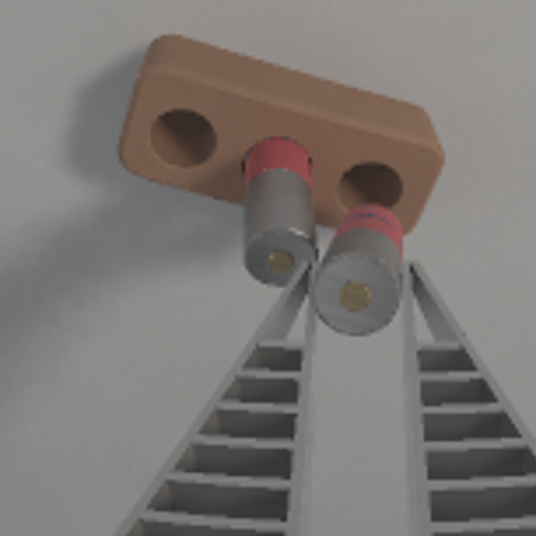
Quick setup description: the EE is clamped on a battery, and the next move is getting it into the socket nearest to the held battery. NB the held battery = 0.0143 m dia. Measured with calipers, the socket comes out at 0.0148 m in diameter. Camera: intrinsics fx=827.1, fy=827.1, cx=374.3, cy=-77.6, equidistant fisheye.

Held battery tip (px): (370, 235)
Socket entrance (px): (369, 190)
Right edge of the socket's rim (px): (400, 184)
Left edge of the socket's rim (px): (337, 196)
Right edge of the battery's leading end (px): (402, 229)
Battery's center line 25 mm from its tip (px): (363, 261)
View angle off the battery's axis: 12°
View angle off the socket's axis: 34°
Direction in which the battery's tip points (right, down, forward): [0.04, 0.18, 0.98]
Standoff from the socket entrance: 12.7 mm
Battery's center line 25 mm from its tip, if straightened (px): (385, 309)
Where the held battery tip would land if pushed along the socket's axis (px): (363, 204)
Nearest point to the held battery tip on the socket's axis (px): (375, 221)
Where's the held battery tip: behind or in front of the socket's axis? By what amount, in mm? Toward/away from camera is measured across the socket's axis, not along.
3.4 mm behind
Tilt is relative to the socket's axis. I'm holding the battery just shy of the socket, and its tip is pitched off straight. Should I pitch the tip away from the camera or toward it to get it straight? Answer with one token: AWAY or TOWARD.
TOWARD
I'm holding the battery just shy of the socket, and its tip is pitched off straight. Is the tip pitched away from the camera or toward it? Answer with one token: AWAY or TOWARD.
AWAY
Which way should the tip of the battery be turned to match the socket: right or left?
Left
